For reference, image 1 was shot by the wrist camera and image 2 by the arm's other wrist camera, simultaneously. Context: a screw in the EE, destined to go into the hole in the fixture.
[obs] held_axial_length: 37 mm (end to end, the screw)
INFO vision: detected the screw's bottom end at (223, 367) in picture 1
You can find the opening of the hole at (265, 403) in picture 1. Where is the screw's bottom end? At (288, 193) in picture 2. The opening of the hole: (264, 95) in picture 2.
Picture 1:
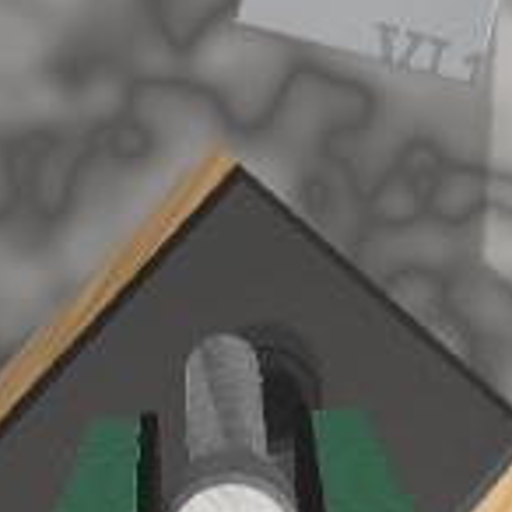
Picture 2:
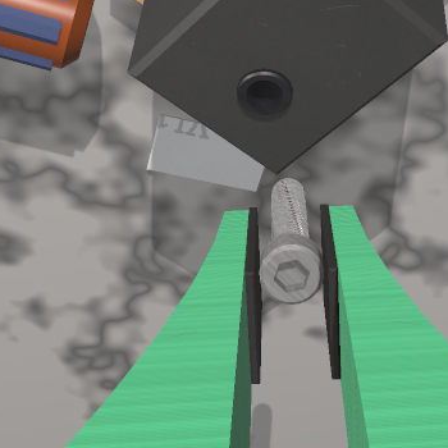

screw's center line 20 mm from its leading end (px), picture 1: (227, 451)
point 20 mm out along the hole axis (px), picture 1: (282, 376)
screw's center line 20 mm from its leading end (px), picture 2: (289, 233)
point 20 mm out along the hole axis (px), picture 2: (259, 164)
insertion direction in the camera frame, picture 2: [-0.01, -0.66, 0.75]
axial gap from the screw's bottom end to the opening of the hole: 28 mm
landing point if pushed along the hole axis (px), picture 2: (292, 95)
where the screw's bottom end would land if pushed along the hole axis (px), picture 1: (206, 406)
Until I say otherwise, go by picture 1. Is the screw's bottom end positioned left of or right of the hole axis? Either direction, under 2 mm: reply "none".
left
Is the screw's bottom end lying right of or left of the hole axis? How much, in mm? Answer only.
5 mm left
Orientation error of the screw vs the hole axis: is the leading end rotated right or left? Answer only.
right
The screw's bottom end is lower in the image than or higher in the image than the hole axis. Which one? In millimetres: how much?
0 mm
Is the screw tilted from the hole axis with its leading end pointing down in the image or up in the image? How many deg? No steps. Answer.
26° up
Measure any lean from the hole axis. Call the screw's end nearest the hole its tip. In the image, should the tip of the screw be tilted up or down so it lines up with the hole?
down
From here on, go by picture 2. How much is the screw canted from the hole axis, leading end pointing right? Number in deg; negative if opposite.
-1
